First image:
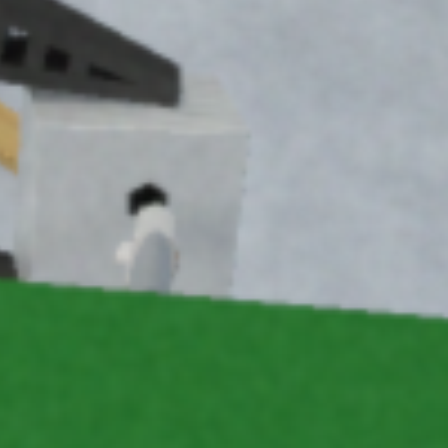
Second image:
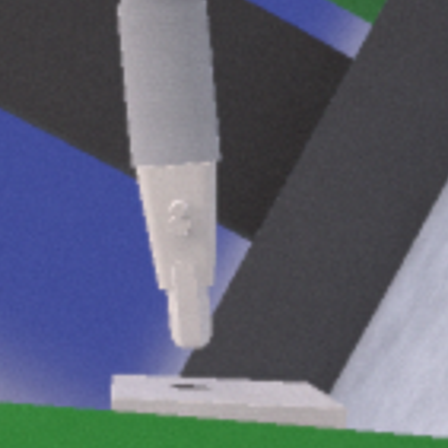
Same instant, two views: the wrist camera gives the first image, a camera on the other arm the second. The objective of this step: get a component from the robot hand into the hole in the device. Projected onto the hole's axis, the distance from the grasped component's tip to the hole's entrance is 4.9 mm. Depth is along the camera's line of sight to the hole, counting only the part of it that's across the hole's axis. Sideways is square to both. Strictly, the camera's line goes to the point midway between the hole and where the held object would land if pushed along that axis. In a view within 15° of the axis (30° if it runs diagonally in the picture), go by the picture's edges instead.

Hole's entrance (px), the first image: (147, 203)
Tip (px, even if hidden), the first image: (154, 221)
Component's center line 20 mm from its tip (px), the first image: (149, 274)
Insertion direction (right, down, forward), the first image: [-0.10, -0.46, 0.88]
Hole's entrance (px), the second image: (189, 387)
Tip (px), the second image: (192, 344)
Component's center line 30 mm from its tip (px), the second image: (168, 82)
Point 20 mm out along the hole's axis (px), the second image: (198, 213)
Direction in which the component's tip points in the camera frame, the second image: [0.09, 0.93, 0.36]
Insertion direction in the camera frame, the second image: [-0.05, 0.99, 0.16]
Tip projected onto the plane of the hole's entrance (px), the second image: (190, 387)
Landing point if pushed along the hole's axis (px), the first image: (147, 203)

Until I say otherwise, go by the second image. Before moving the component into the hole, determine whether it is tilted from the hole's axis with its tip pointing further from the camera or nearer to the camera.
Further

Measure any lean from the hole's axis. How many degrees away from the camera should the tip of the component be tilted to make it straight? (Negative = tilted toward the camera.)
-12°

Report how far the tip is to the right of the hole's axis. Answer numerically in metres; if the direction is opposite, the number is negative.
0.000
